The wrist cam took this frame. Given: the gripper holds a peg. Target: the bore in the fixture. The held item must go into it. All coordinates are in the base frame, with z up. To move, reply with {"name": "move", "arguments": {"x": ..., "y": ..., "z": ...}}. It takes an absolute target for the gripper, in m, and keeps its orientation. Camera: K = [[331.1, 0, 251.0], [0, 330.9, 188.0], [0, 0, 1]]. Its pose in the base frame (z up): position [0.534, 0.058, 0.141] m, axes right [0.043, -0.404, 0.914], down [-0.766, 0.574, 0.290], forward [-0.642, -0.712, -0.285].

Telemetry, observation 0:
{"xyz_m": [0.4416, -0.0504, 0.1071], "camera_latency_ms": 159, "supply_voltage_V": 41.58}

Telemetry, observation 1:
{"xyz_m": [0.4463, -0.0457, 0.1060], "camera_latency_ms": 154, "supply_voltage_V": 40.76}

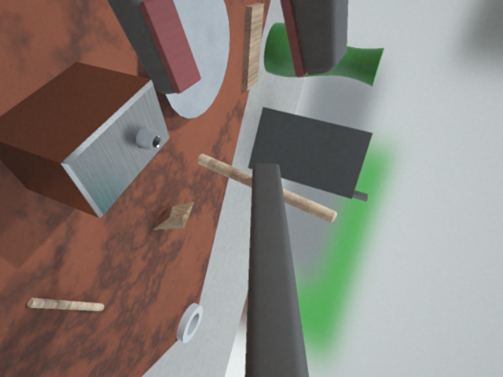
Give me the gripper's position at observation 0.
[0.4416, -0.0504, 0.1071]
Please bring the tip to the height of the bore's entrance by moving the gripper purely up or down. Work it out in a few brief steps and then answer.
Now at [0.4463, -0.0457, 0.1060]
Move by [0.0000, 0.0000, -0.0214]
x: 0.4463 + 0.0000 = 0.4463
y: -0.0457 + 0.0000 = -0.0457
z: 0.1060 - 0.0214 = 0.0846
So: {"name": "move", "arguments": {"x": 0.4463, "y": -0.0457, "z": 0.0846}}
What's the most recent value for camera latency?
154 ms
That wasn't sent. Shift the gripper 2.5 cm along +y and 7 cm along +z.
{"name": "move", "arguments": {"x": 0.4463, "y": -0.0207, "z": 0.1760}}
